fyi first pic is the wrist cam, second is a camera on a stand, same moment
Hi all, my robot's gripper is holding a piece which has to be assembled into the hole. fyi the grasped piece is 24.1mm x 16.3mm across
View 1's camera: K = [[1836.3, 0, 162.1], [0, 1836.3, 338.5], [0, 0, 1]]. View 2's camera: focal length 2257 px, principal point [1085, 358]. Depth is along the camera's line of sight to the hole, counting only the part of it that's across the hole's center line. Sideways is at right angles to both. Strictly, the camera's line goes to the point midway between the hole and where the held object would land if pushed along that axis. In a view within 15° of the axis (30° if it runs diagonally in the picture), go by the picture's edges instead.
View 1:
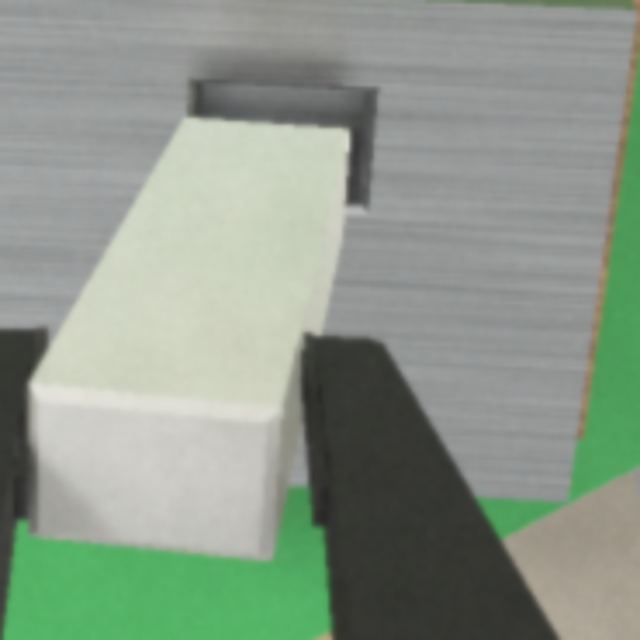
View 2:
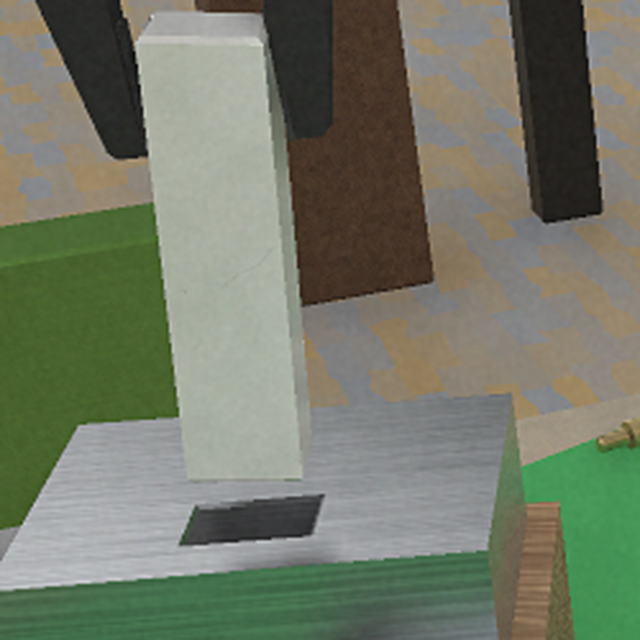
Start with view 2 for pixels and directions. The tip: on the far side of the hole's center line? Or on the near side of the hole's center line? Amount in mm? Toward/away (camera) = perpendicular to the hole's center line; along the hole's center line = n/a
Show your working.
View 2: tip at [251, 465], hole at [253, 520]
View 1: tip at [264, 175], hole at [279, 147]
Let g be the gap along the axis, d the offset away from view 2's camera, and s the offset to the right in view 2
s ≈ 1.6 mm
In view 2 it looks 12.1 mm out along the axis: 0.9 g + 0.43 d = 12.1
In view 1 it looks 4.1 mm out along the axis: 0.36 g + 0.91 d + 0.23 s = 4.1
Solving: g = 14.2 mm, d = -1.5 mm
Answer: Near side, 1.5 mm
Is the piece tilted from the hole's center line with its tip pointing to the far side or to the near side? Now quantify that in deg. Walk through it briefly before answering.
Tip at [251, 465]
50 mm back along its center line: [230, 263]
If it were straight, that would be at [215, 255]
The difference has a component of 8.6 px to the near side
At about 1.57 px/mm, that's 8.6 / 1.57 = 5.5 mm
Its back end leans asin(5.5 / 50) = 6° that way, so its tip points to the far side
Answer: Far side, 6°
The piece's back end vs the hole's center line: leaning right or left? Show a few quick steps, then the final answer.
Tip at [251, 465]
50 mm back along its center line: [230, 263]
If it were straight, that would be at [215, 255]
The difference has a component of 13.8 px right
At about 5.0 px/mm, that's 13.8 / 5.0 = 2.8 mm
Its back end leans asin(2.8 / 50) = 3° that way, so its tip points left
Answer: Right
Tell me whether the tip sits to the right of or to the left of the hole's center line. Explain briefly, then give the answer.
Tip at [251, 465], hole at [253, 520]
Gap along the axis ≈ 14.1 mm
Pushed straight in, it lands at [261, 521]
Its miss has a component of 7.7 px right
Scale that way ≈ 4.73 px/mm
Offset = 7.7 / 4.73 = 1.6 mm
Answer: Right
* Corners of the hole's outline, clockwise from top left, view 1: [194, 85], [371, 93], [362, 208], [191, 199]
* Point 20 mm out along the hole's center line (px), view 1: [276, 197]
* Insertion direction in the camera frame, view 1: [0.08, -0.45, 0.89]
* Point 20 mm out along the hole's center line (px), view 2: [239, 440]
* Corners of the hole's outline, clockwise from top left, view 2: [199, 505], [320, 496], [308, 534], [182, 544]
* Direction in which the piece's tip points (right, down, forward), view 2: [-0.09, 0.88, 0.47]
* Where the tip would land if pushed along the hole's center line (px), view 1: [267, 140]
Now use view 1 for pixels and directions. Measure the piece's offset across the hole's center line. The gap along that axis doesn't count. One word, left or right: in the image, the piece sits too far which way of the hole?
left
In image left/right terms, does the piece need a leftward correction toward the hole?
No
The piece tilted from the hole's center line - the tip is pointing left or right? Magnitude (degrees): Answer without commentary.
Right, 5°
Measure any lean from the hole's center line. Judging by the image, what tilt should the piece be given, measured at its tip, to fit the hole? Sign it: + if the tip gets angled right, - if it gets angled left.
-5°
